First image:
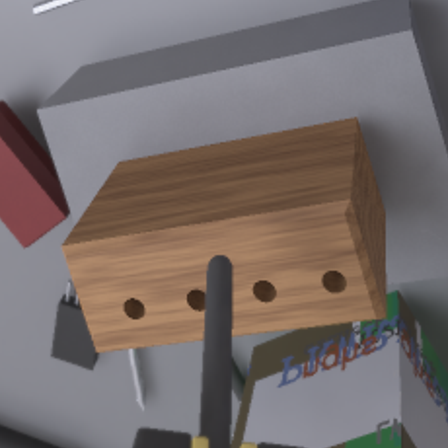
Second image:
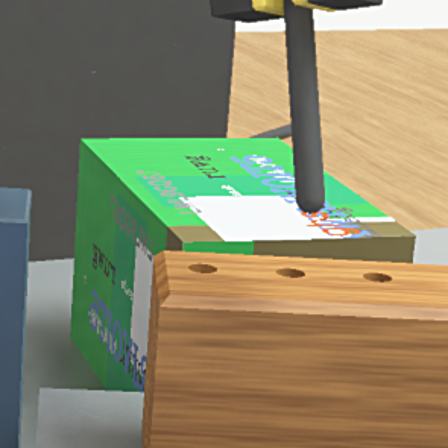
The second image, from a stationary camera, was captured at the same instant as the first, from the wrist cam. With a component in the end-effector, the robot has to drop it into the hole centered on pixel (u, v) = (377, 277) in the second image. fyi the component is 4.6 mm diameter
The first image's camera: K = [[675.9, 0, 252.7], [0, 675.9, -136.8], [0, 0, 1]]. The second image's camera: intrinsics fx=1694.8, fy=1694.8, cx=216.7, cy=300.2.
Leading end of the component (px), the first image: [220, 257]
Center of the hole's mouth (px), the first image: [197, 300]
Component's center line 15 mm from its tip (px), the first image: [217, 343]
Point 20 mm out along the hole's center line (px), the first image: [168, 382]
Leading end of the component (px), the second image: [311, 213]
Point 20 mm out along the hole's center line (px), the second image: [390, 164]
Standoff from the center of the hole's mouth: 16 mm
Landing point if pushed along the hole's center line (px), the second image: [301, 312]
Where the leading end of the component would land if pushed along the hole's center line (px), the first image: [239, 202]
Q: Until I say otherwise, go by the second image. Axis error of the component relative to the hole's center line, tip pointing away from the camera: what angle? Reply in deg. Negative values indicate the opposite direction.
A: -16.6
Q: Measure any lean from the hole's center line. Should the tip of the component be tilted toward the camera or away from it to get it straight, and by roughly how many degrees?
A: Away from the camera, 16.6°
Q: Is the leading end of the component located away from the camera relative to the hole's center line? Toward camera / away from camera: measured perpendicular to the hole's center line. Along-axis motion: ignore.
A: No
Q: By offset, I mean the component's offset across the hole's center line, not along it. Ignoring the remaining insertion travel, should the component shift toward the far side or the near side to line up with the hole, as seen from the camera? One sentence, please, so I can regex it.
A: It should shift toward the far side.
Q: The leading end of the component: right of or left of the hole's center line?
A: Left
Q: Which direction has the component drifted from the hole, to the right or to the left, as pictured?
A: It has drifted to the left.
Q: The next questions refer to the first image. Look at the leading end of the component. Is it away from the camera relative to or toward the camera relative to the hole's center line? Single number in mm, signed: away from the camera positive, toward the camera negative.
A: -26
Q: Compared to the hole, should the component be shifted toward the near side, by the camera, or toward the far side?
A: Toward the far side, 26 mm.
